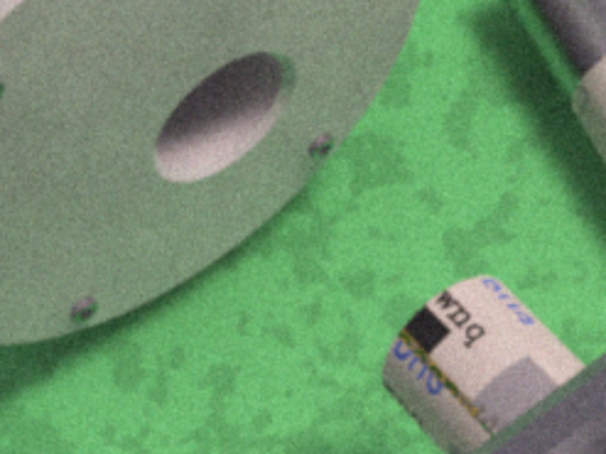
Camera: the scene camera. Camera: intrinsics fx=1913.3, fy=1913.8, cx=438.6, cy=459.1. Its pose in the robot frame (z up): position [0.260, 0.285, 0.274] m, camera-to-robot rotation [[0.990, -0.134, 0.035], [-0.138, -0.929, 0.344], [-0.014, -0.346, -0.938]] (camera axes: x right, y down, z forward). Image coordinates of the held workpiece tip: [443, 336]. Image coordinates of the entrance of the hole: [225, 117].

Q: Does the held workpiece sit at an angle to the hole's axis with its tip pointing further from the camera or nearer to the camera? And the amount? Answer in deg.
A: 9 degrees further

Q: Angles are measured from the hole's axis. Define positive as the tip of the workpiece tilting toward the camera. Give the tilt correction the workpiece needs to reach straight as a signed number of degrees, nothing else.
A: 9

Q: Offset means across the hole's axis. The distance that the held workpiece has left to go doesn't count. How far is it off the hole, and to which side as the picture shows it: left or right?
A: 3.1 mm to the right

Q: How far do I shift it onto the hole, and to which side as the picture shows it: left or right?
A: 3.1 mm to the left

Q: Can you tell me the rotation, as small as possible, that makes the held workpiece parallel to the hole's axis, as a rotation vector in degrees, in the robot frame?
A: [8, 5, 0]

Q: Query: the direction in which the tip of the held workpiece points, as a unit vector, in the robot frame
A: [-0.50, 0.85, -0.16]

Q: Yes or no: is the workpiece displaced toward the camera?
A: No

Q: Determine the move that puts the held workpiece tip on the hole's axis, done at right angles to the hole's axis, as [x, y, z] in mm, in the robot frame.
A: [-3.1, -1.8, 1.5]
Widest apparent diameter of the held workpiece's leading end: 157 px
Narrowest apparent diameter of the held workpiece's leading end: 74 px
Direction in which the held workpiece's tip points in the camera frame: [-0.61, -0.67, 0.43]
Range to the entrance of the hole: 27.0 cm
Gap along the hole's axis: 44.0 mm
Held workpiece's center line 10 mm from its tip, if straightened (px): [490, 391]
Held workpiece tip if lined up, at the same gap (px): [422, 347]
